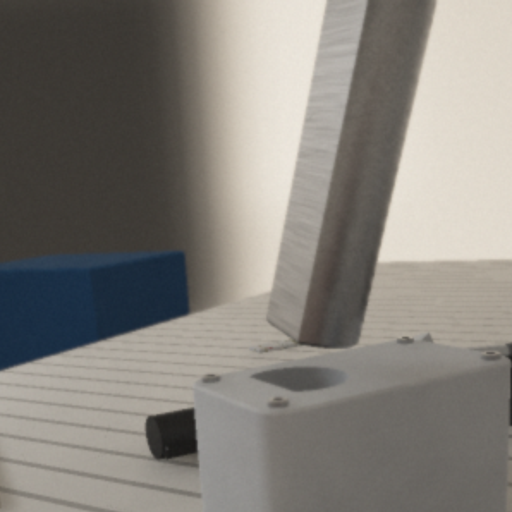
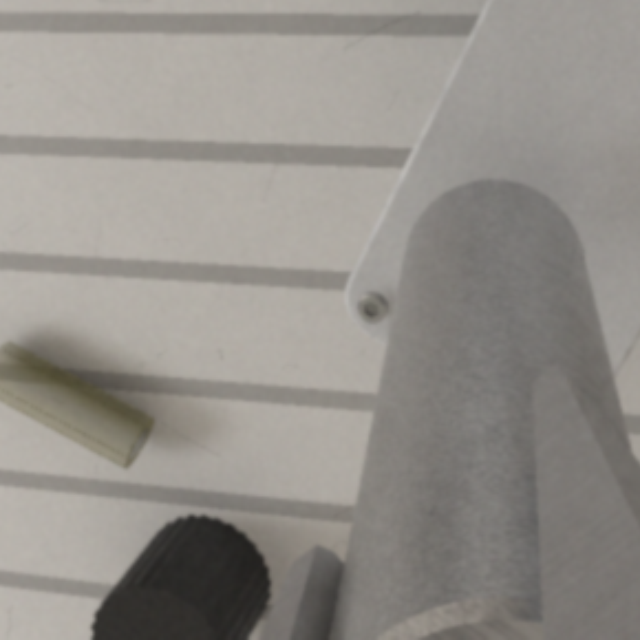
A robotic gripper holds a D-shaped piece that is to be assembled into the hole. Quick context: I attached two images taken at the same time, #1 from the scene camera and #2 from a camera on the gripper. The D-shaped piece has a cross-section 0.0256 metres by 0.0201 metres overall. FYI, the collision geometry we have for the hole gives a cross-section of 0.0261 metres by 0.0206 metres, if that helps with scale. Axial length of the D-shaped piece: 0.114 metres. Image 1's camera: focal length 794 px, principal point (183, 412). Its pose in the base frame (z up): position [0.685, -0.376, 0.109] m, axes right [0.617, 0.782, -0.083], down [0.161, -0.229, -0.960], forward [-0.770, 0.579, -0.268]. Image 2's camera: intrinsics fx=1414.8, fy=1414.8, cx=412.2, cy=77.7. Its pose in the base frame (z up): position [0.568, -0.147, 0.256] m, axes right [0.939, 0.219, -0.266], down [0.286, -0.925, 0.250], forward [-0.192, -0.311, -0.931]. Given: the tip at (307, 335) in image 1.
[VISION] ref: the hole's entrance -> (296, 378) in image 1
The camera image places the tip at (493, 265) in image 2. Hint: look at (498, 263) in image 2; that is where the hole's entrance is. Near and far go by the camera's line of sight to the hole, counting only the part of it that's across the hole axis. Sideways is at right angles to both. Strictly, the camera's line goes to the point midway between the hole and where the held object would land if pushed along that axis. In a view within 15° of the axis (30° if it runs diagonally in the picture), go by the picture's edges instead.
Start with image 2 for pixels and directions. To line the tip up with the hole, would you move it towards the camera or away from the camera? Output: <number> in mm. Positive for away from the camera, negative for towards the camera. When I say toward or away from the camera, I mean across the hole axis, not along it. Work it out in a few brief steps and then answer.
Image 2: tip at (493, 265), hole at (498, 263)
Image 1: tip at (307, 335), hole at (296, 378)
Let g be the gap along the axis, d the offset away from image 2's camera, and s the offset to the right in image 2
s ≈ -0.5 mm
In image 2 it looks 0.7 mm out along the axis: 0.43 g + 0.9 d = 0.7
In image 1 it looks 10.6 mm out along the axis: 0.97 g - 0.13 d - 0.2 s = 10.6
Solving: g = 10.3 mm, d = -4.1 mm
Answer: 4.1
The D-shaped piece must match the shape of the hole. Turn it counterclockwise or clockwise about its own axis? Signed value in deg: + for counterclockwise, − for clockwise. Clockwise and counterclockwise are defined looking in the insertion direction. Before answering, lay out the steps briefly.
Across its tip, its midline runs from (427, 216) to (559, 313)
Matched to the hole, that would run from (419, 228) to (567, 301)
So it's rolled about 10° clockwise
Answer: 10
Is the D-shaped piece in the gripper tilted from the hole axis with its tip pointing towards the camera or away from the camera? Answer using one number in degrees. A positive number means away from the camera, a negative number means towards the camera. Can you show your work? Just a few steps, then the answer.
Tip at (493, 265)
50 mm back along its center line: (496, 400)
If it were straight, that would be at (395, 435)
The difference has a component of 74.9 px towards the camera
At about 8.01 px/mm, that's 74.9 / 8.01 = 9.4 mm
Its rear end leans asin(9.4 / 50) = 11° that way, so its tip points away from the camera
Answer: 11
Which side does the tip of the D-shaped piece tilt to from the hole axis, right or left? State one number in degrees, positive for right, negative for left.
-9
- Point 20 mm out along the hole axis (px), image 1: (292, 299)
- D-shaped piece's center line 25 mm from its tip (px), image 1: (327, 235)
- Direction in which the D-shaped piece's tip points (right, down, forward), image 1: [-0.15, 0.94, 0.32]
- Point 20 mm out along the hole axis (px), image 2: (468, 317)
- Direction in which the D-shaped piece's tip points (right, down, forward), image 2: [0.05, -0.16, 0.99]
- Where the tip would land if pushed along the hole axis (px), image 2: (508, 239)
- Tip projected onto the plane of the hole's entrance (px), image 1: (308, 375)
